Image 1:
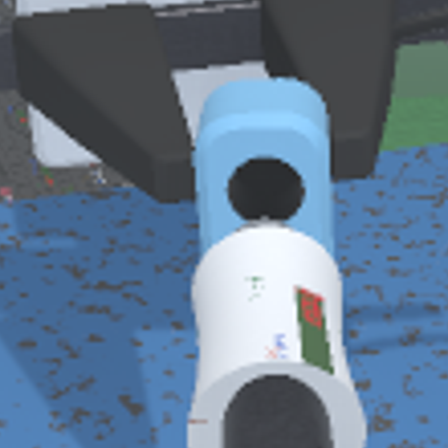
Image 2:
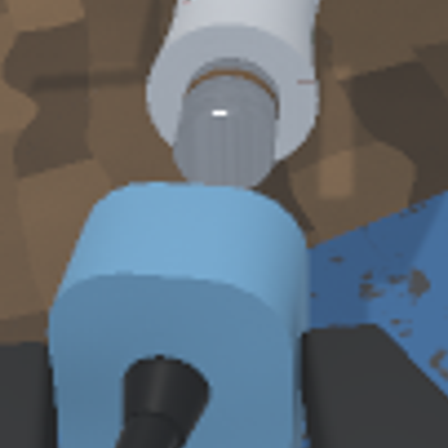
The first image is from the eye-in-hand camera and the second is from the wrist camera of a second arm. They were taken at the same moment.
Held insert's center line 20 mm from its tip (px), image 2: (237,64)
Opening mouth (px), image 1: (265,191)
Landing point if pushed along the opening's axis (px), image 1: (267,185)

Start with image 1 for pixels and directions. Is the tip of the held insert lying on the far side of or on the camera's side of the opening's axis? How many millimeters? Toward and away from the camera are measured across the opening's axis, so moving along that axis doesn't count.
1.2 mm to the camera's side

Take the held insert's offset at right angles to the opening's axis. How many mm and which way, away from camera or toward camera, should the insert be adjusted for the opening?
1.2 mm away from the camera.
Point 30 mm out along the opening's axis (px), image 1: (260,289)
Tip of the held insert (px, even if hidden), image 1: (264,252)
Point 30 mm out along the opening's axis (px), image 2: (236,125)
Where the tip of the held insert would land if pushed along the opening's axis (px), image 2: (191,272)

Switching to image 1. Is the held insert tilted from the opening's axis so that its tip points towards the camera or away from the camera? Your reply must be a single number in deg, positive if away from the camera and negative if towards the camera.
2

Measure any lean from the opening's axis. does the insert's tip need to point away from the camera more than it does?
no

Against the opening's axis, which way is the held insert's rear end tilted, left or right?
Right

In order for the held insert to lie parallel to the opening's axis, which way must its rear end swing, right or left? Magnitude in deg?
3 degrees left
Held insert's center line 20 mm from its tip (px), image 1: (269,324)
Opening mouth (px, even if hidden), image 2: (195,282)
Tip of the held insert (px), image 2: (223,155)
